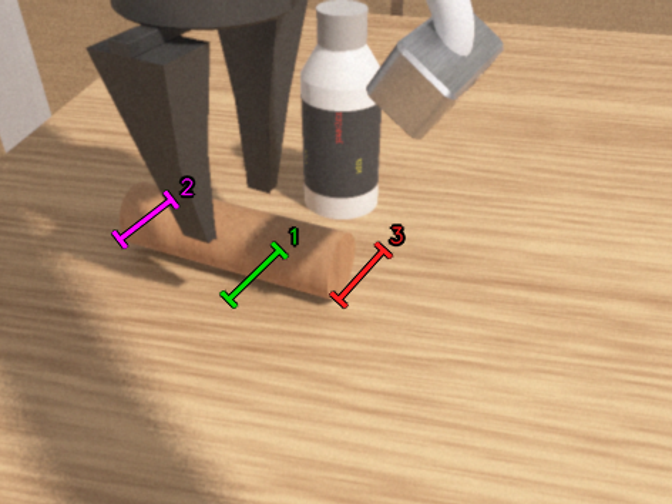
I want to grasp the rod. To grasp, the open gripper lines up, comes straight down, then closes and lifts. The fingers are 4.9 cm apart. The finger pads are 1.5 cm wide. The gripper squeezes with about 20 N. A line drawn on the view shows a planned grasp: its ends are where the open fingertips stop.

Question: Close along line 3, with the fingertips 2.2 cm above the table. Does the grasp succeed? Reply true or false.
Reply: false
